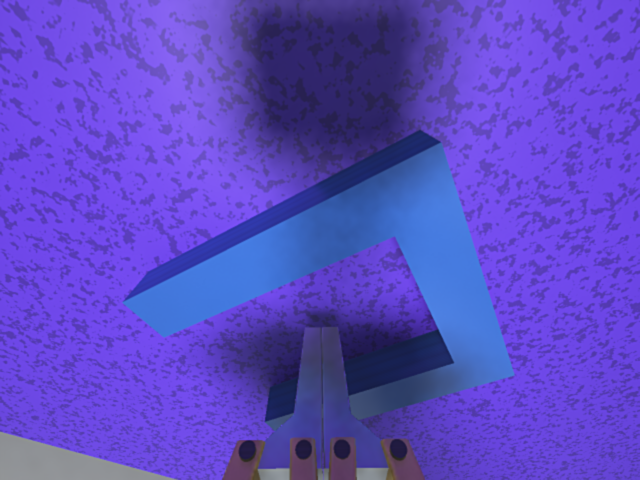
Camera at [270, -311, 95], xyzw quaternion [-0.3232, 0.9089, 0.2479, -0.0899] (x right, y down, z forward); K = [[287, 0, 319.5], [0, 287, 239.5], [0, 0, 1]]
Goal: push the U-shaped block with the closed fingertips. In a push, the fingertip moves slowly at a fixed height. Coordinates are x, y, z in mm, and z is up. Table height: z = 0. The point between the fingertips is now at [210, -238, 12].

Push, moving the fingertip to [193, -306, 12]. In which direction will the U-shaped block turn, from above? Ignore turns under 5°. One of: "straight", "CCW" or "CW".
straight

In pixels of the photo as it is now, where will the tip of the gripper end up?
[484, 250]
